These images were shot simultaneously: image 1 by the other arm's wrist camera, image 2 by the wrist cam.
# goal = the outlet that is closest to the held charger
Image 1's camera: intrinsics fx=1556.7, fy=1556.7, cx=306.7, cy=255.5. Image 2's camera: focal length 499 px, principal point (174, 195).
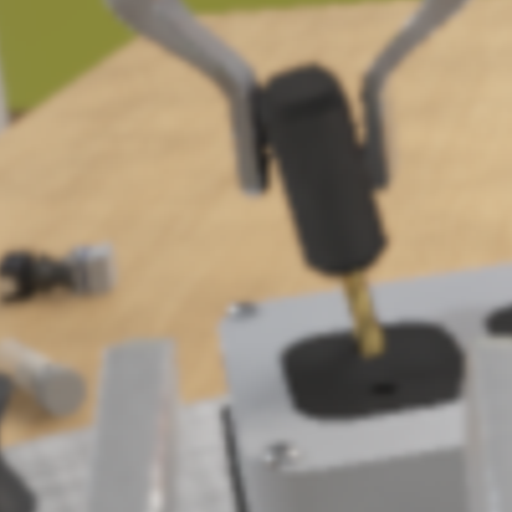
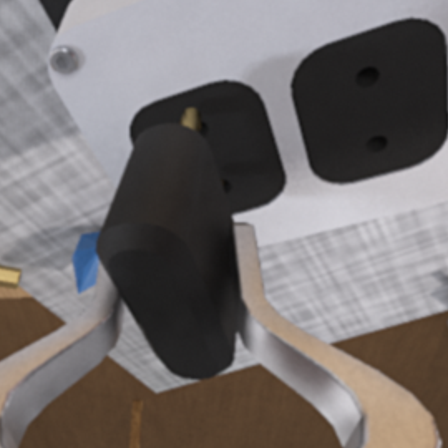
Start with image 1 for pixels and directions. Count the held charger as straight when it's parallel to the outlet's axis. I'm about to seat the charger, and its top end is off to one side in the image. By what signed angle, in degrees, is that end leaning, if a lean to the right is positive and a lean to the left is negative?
-9°
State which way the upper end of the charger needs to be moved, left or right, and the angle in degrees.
Right, 9 degrees
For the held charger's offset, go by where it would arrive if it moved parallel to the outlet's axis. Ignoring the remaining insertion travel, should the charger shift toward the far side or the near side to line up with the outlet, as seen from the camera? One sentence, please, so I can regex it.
It should shift toward the near side.
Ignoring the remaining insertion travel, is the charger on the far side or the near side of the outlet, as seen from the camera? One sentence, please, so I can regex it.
It is on the far side.
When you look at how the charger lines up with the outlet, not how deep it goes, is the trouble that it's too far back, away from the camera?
Yes
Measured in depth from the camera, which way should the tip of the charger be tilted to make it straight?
Away from the camera
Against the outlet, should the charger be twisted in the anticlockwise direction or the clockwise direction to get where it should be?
anticlockwise
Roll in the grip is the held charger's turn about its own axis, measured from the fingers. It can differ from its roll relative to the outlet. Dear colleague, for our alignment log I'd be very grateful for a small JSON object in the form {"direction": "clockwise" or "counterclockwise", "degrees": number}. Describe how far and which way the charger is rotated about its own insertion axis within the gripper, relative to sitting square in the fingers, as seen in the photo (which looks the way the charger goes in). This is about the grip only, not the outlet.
{"direction": "counterclockwise", "degrees": 18}
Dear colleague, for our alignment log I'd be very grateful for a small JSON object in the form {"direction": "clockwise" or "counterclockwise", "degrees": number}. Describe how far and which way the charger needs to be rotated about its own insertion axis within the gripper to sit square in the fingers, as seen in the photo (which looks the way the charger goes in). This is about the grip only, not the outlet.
{"direction": "clockwise", "degrees": 18}
